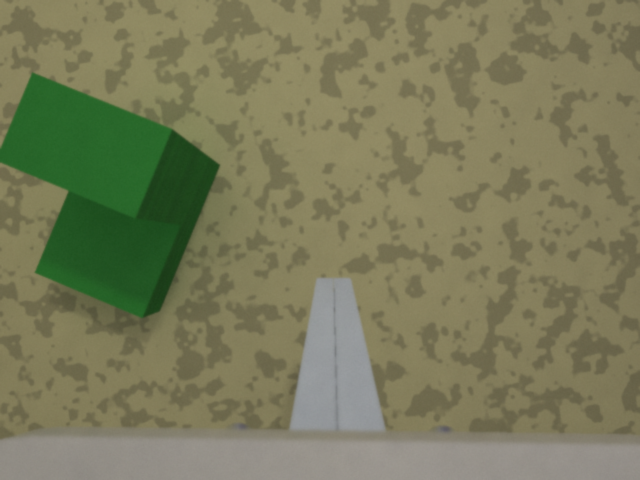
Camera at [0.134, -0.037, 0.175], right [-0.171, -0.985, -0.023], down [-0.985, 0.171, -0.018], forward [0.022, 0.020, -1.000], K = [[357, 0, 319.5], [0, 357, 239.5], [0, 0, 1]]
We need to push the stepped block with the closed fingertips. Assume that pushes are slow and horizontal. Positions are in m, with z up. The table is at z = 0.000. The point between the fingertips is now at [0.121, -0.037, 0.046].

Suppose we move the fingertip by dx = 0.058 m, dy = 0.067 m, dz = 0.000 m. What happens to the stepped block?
It slides, and turns counterclockwise by about 20° (seen from above).

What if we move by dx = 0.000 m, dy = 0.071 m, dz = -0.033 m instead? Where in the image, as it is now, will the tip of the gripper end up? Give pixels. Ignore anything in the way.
[177, 301]

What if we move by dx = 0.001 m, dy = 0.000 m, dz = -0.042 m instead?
[332, 271]

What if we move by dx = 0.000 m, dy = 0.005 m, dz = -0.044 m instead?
[321, 275]

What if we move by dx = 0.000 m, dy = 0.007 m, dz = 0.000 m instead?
[313, 285]
